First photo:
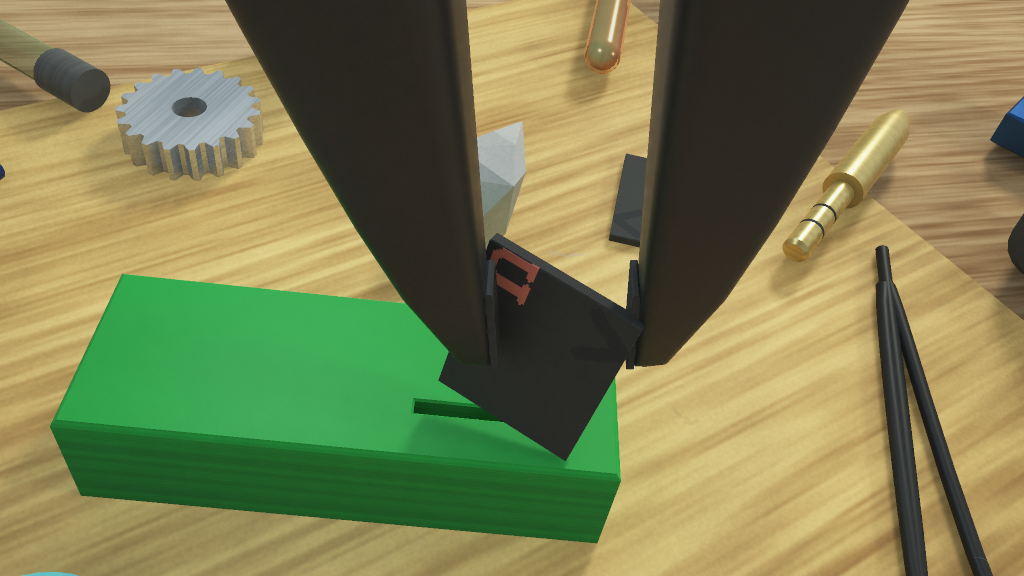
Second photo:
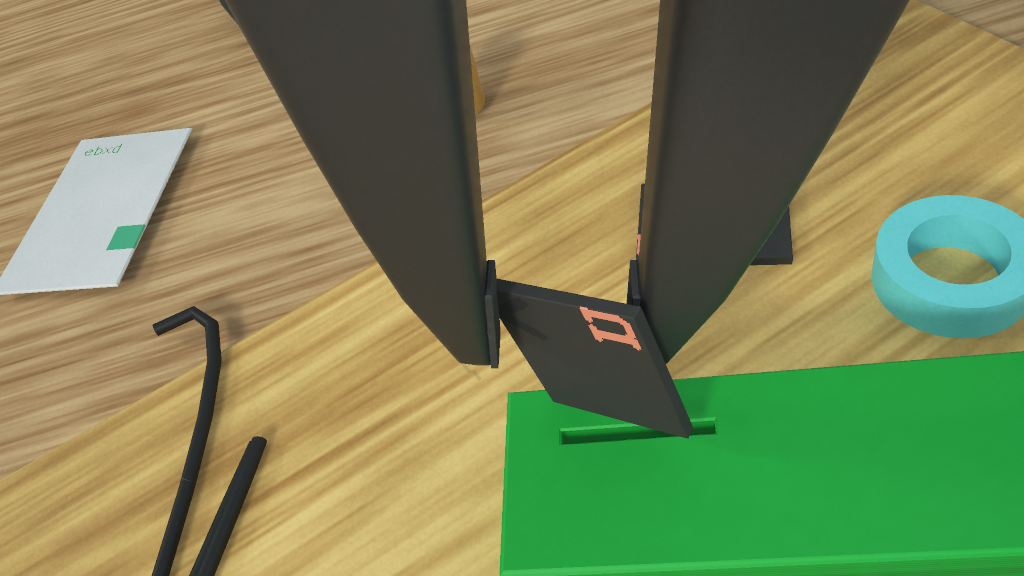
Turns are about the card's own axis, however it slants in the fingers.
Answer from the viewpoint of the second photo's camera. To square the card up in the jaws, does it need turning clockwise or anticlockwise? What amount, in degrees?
25.9 deg anticlockwise
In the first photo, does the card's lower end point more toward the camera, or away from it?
away
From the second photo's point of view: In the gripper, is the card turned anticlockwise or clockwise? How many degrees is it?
25.9 deg clockwise
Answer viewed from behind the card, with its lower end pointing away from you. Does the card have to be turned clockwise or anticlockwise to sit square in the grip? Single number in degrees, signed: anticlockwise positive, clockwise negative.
25.9
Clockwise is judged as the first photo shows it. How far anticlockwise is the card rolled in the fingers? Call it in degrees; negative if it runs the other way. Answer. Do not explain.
-25.9
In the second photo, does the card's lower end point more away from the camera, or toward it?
away
